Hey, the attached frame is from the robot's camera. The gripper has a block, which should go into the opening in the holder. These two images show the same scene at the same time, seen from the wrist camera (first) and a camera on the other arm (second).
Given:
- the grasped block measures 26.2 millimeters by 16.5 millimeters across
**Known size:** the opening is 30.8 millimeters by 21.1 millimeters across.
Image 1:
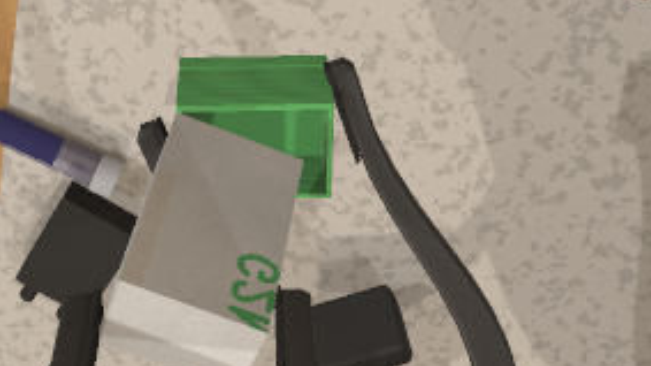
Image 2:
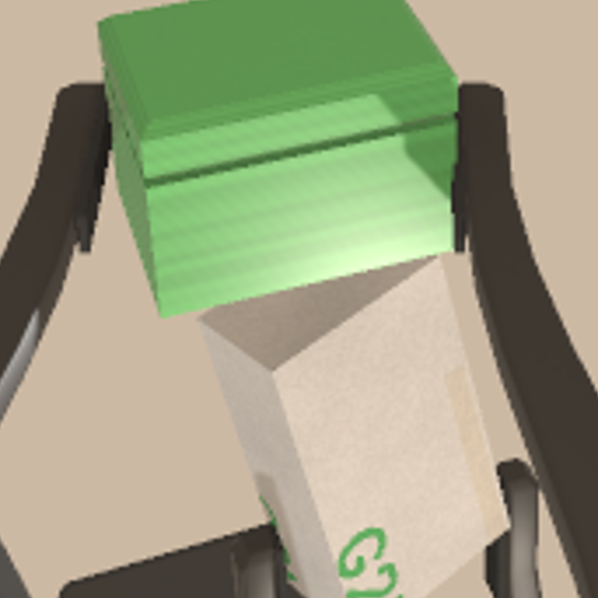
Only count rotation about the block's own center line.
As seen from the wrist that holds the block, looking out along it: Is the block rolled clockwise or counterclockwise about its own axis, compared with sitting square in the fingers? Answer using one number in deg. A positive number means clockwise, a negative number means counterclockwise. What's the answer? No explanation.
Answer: +20
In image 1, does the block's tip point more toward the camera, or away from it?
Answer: away
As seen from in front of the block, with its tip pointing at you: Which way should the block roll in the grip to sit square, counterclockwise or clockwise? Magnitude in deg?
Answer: 20° clockwise
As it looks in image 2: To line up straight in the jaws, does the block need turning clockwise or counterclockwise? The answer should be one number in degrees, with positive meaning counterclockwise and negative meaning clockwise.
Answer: -20
